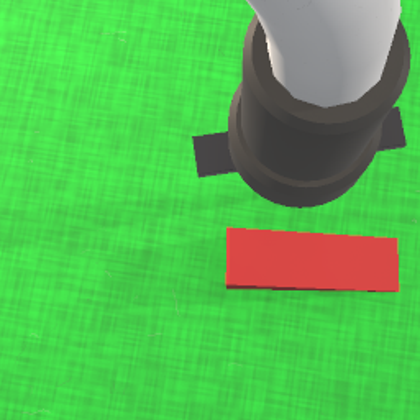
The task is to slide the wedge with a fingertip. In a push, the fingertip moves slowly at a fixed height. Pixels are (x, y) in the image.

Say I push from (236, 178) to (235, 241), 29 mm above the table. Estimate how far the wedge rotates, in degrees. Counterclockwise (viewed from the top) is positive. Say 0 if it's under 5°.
10
